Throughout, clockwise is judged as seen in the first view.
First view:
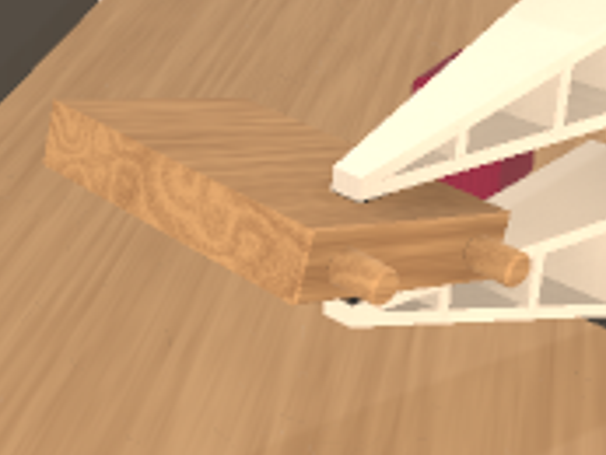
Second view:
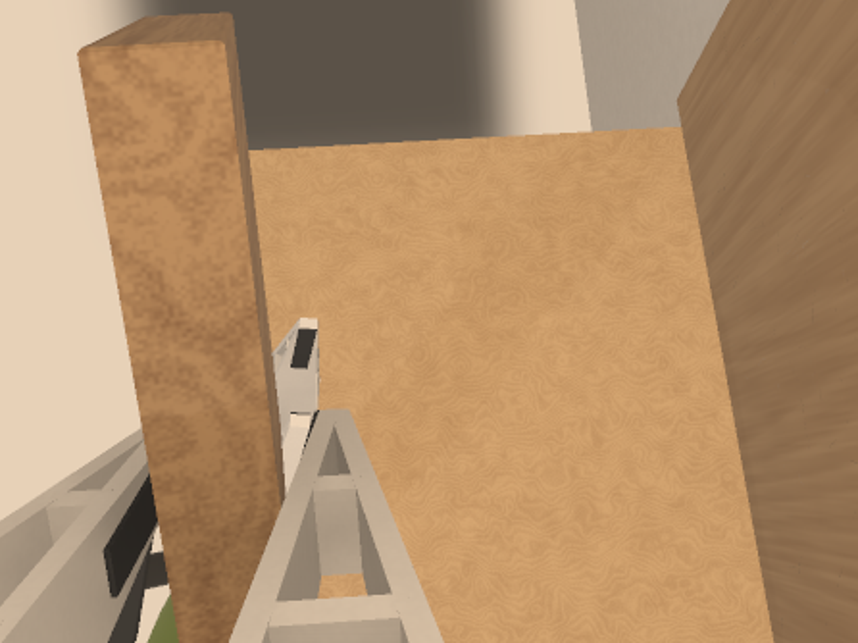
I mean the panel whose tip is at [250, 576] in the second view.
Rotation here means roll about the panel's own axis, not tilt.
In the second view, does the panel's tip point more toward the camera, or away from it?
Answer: away
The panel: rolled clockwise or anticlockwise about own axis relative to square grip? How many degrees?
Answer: 13° clockwise
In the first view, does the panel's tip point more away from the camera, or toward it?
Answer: toward
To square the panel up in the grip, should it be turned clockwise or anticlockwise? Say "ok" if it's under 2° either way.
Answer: anticlockwise
